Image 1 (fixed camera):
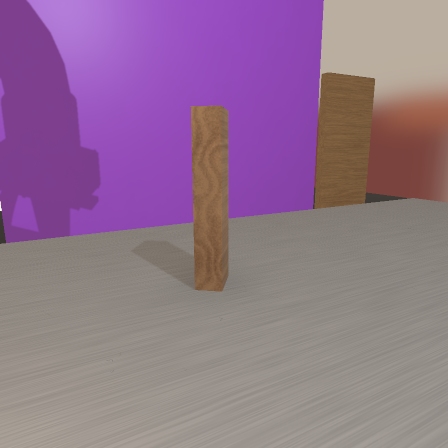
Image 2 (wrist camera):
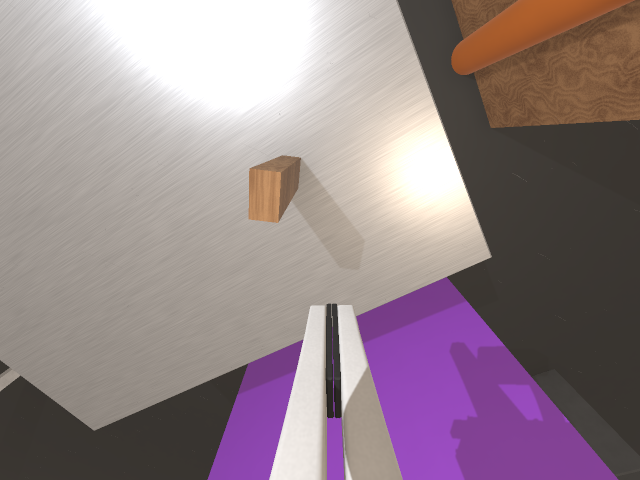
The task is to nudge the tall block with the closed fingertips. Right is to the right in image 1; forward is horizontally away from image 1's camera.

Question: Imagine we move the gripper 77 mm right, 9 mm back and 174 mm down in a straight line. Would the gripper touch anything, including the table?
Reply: Yes
